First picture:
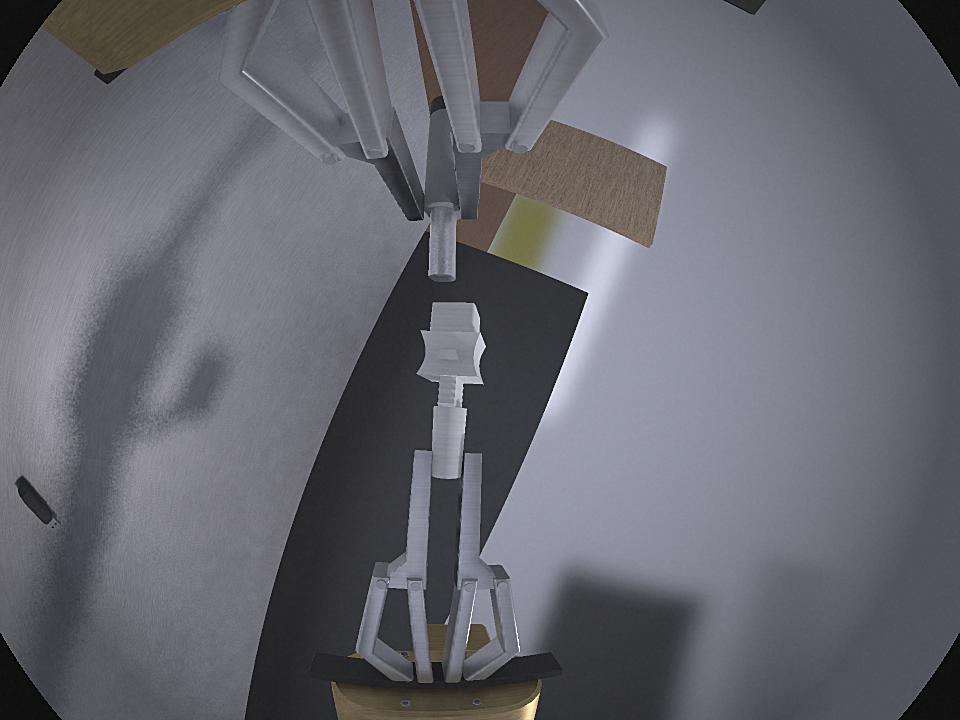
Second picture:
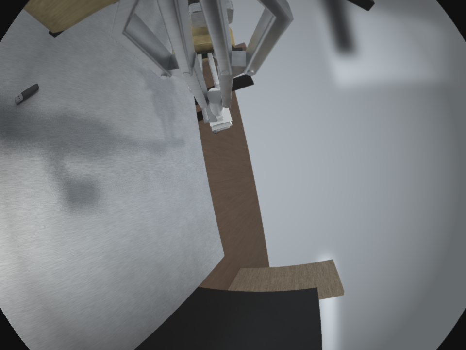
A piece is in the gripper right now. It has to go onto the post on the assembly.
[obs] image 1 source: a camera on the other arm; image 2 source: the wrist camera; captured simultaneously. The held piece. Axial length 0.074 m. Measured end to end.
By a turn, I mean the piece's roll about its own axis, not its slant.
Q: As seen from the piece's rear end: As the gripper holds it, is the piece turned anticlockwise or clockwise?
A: Anticlockwise
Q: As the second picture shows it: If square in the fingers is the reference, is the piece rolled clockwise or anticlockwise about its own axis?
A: Anticlockwise
